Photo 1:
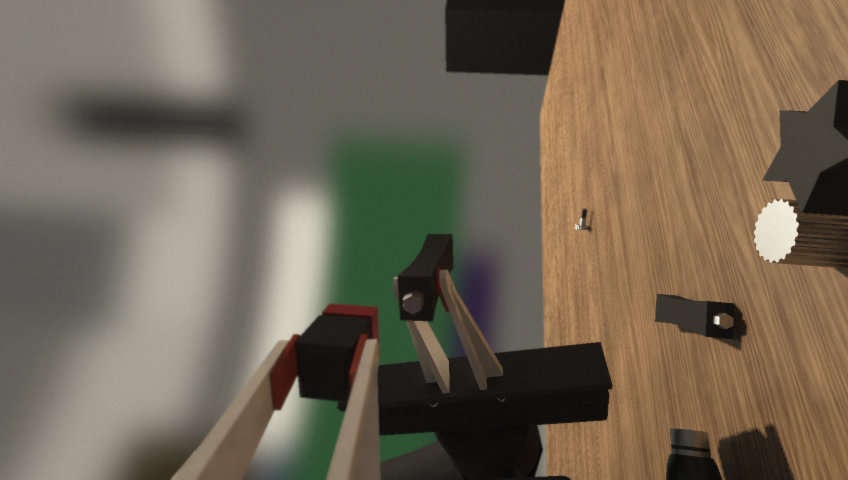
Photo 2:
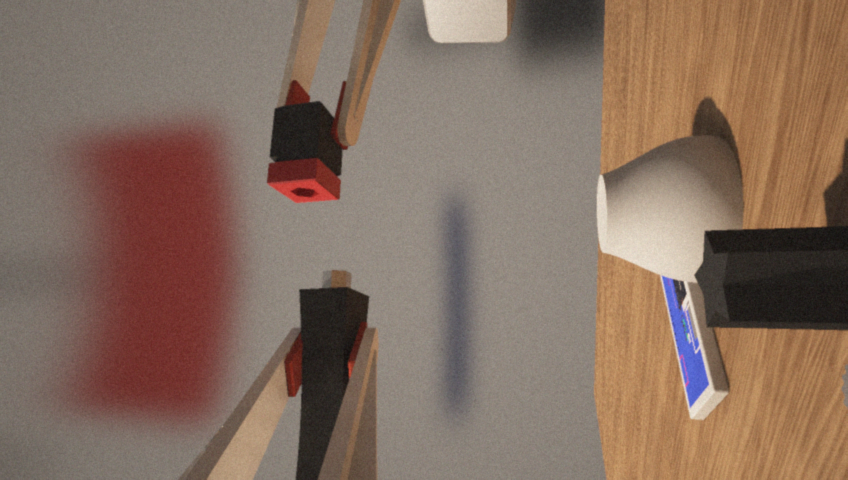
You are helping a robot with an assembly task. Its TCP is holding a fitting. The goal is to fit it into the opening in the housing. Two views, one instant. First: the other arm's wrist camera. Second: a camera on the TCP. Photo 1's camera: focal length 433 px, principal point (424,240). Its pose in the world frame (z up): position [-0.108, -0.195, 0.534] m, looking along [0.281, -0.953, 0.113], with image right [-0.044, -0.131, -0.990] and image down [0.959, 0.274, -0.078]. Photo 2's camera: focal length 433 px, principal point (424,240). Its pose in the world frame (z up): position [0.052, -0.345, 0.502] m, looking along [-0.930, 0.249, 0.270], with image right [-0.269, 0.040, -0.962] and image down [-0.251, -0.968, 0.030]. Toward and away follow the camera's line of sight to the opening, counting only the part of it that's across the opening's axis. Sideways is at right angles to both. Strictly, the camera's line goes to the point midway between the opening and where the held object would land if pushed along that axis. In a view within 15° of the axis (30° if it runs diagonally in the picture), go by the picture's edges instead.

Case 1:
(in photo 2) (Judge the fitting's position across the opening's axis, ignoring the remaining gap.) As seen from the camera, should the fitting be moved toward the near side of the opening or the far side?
far

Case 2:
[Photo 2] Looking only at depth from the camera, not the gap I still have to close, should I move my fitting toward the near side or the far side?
Toward the far side.

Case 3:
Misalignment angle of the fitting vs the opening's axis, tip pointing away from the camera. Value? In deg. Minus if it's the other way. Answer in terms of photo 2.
0.6

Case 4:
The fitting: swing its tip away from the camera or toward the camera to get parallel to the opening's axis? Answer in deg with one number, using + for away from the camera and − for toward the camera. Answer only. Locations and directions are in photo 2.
-0.6

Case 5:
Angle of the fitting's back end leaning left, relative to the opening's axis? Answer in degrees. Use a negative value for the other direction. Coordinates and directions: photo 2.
-1.4
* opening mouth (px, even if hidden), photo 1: (355,328)
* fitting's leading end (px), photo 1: (411,305)
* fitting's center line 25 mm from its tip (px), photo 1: (426,278)
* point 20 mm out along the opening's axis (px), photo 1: (374,300)
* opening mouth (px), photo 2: (304,192)
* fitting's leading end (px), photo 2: (337,272)
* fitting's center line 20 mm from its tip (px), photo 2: (334,354)
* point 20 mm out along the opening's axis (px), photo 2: (299,263)
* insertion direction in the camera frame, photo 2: [0.00, -0.97, 0.26]
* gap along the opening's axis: 23 mm
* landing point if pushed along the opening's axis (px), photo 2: (342,186)
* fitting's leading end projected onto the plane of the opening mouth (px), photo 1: (396,339)
